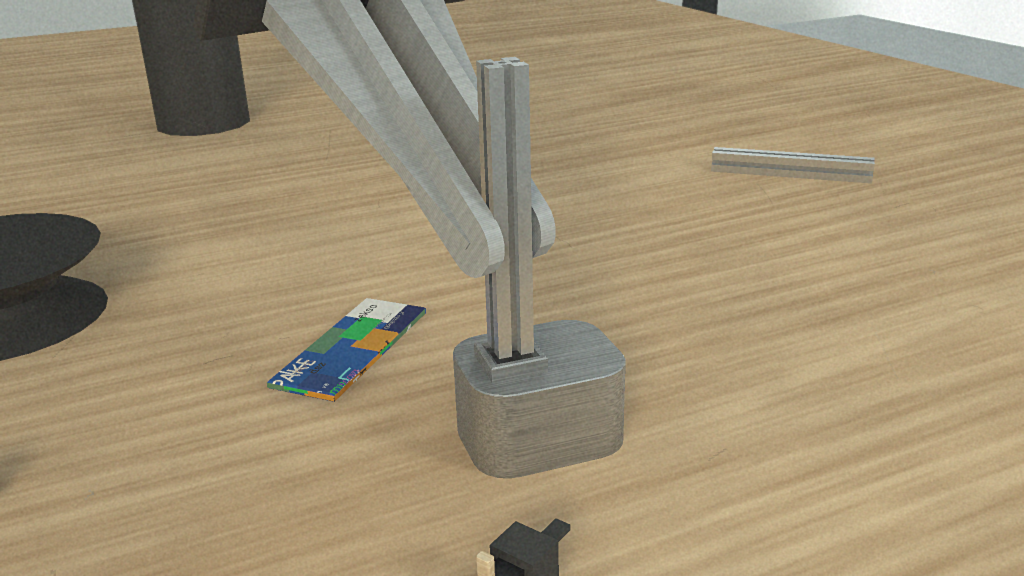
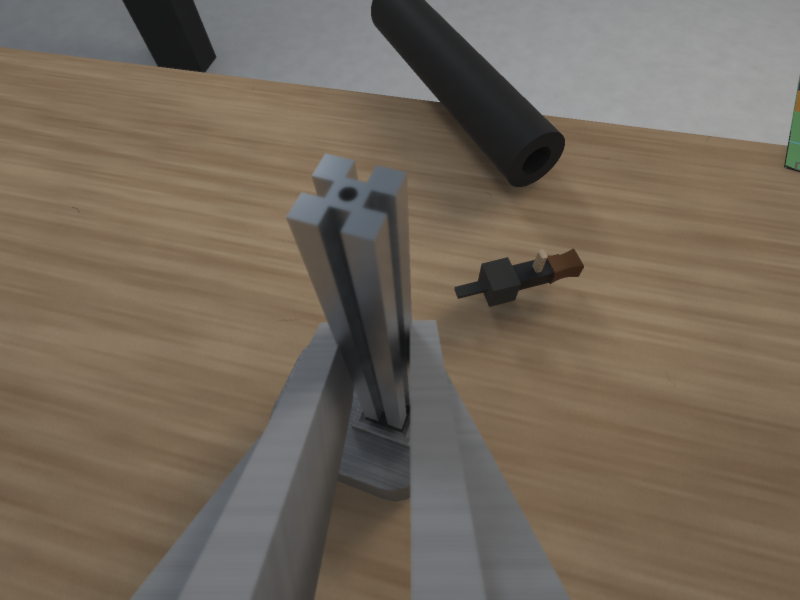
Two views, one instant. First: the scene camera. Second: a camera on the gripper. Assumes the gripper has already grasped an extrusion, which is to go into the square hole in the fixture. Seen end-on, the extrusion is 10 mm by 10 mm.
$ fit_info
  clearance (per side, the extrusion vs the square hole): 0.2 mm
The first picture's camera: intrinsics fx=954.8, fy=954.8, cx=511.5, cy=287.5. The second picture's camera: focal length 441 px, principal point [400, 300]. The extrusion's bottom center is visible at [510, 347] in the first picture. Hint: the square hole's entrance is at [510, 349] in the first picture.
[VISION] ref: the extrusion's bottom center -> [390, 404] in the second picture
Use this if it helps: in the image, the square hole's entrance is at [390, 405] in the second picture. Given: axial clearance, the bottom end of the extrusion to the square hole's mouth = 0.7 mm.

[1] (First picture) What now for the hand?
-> It's lined up and straight, so slide it straight in.
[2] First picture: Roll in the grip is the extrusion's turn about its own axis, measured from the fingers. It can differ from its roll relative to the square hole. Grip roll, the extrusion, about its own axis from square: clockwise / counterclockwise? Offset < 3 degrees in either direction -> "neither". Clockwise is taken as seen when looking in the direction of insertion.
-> clockwise
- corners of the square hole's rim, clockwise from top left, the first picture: [486, 344], [521, 337], [534, 354], [498, 361]
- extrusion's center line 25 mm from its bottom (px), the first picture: [508, 264]
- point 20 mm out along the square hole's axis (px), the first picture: [508, 283]
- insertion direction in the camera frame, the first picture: [0.03, 0.90, 0.43]
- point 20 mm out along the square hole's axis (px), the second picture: [385, 379]
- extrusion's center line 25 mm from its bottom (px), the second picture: [383, 370]
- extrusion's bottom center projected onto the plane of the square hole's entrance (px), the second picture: [390, 405]
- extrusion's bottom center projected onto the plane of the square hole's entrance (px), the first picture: [510, 349]
